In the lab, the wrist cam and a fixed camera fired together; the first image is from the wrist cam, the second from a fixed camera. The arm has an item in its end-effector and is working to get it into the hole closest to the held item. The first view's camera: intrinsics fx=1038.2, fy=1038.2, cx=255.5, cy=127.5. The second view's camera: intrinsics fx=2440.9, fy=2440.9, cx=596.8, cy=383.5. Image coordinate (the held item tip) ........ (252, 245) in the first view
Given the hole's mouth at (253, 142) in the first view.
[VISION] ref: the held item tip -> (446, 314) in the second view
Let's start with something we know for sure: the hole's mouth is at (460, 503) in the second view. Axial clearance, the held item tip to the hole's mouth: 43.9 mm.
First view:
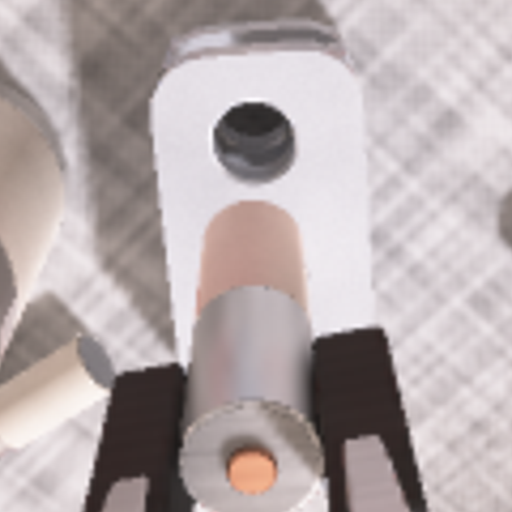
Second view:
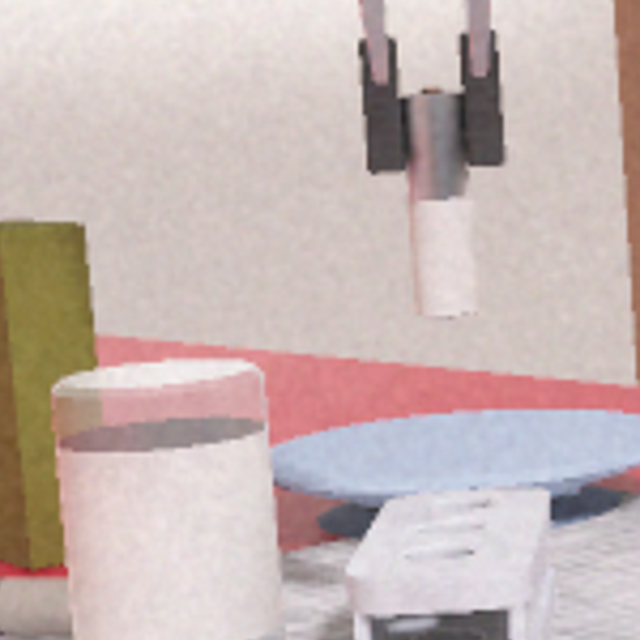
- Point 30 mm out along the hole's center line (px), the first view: (253, 206)
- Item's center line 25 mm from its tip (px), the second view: (439, 204)
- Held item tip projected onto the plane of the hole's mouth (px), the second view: (460, 503)
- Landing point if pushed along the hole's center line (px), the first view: (253, 142)
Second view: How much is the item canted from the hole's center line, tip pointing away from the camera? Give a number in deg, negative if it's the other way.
0
